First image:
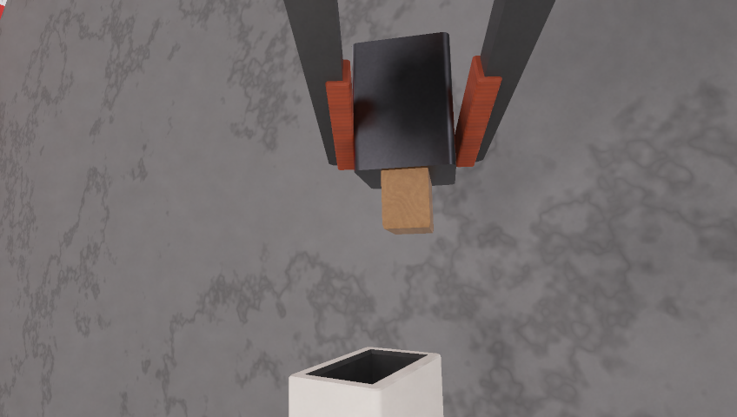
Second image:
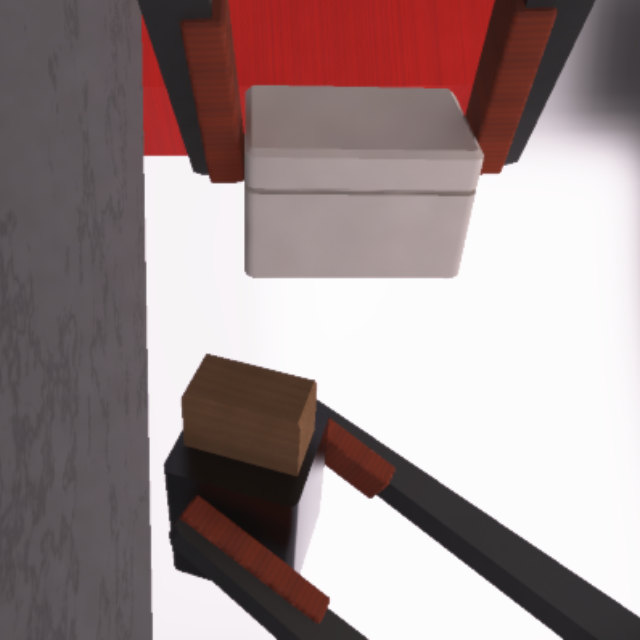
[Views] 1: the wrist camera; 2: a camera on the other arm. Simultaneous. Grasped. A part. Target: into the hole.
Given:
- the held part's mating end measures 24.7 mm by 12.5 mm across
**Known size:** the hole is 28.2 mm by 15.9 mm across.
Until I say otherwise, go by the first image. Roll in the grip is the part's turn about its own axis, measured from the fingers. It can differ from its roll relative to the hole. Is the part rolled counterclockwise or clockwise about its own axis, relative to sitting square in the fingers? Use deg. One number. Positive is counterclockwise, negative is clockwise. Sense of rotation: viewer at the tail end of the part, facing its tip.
-10
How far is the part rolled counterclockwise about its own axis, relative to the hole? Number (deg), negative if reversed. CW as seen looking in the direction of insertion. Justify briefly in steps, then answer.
Across its tip, its midline runs from (390, 232) to (431, 230)
Matched to the hole, that would run from (392, 232) to (429, 229)
So it's rolled about 19° counterclockwise
So: 19
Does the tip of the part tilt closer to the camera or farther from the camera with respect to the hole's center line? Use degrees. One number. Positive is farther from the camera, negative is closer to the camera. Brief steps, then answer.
If it were straight, the part would be seen about 94° from end-on
It's seen about 94° from end-on
Its tail end leans 94 - 94 = 0°
So: 0
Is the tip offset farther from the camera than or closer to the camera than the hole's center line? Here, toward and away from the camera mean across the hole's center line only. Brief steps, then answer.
The first image: tip at (410, 231), hole at (371, 363)
The second image: tip at (250, 386), hole at (346, 237)
Let g be the gap along the axis, d the offset away from the first image's camera, and s the offset to the right in the first image
s ≈ 11.5 mm
In the first image it looks 35.7 mm out along the axis: 0.97 g + 0.23 d - 0.01 s = 35.7
In the second image it looks -16.2 mm across the axis (right is positive): -0.95 d - 0.32 s = -16.2
Solving: g = 33.8 mm, d = 13.2 mm
So: Farther
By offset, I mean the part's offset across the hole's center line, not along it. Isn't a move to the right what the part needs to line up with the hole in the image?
No
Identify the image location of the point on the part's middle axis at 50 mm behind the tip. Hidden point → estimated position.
(404, 68)
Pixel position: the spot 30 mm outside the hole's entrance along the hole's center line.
(368, 242)
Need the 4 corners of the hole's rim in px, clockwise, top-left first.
(310, 373), (371, 350), (423, 355), (370, 382)
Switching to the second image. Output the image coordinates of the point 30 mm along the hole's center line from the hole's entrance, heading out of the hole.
(334, 358)
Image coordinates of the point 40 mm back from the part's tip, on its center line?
(249, 506)
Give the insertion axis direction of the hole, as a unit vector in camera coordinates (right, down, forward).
[0.04, -0.80, -0.60]
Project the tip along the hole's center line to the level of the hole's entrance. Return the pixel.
(250, 251)
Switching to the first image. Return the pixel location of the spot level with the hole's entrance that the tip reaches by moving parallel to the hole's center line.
(414, 351)
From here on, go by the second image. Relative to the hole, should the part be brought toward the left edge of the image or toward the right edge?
It should be brought toward the right edge.
